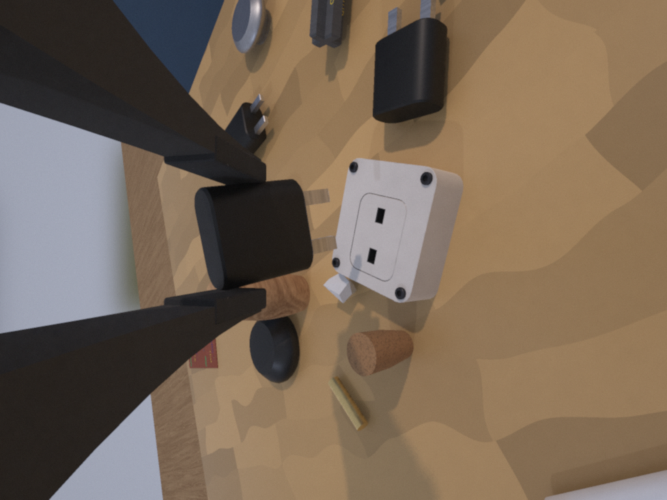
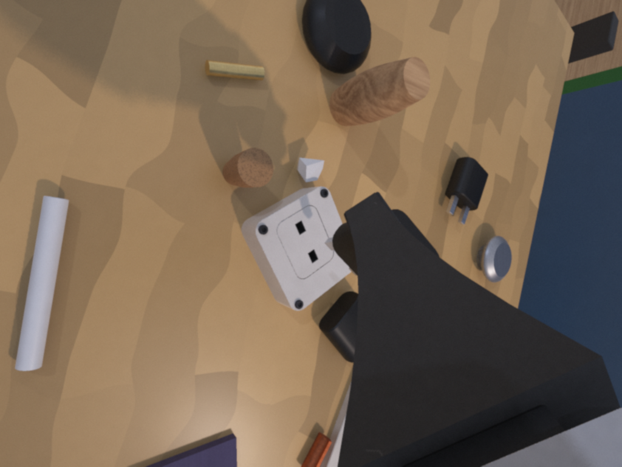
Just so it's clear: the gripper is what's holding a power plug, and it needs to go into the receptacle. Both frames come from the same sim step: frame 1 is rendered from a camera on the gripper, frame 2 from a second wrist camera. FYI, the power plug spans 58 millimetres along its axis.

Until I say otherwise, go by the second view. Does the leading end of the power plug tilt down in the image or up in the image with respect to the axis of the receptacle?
down
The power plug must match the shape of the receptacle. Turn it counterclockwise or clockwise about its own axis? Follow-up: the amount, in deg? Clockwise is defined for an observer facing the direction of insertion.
16° clockwise
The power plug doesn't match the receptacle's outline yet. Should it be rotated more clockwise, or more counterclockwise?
It should be rotated more clockwise.
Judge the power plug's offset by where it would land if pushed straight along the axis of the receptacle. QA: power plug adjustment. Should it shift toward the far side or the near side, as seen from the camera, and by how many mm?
Near side, 4.3 mm
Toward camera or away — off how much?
4.3 mm away from the camera.
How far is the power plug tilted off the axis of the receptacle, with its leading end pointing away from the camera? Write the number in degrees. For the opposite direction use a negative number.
+7
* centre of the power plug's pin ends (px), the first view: (330,218)
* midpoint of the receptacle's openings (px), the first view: (375,236)
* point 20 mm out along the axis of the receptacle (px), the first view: (347,234)
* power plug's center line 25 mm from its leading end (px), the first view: (284,227)
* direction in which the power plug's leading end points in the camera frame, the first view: [0.79, -0.20, 0.58]
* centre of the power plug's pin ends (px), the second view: (341,257)
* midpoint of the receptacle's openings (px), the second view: (307,242)
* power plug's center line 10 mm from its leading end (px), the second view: (351,256)
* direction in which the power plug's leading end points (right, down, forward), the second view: [-0.47, 0.12, 0.88]
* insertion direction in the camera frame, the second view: [-0.56, -0.06, 0.83]
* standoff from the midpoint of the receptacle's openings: 32.6 mm
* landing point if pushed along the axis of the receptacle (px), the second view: (310,251)
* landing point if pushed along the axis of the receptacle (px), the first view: (379,222)
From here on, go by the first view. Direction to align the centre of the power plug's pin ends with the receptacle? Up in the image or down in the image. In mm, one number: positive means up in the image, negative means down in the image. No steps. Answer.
-7.2
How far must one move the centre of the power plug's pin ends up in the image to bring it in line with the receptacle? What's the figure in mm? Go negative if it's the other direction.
-7.2
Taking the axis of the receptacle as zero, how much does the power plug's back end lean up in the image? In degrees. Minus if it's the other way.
-12
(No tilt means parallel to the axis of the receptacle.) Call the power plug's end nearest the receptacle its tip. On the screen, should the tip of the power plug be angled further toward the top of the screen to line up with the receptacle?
No
